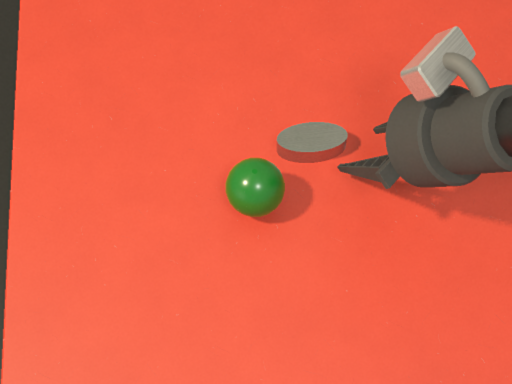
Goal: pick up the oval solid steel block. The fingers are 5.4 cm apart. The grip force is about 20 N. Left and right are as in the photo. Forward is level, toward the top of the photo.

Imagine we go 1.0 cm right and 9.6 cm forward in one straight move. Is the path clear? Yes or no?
No
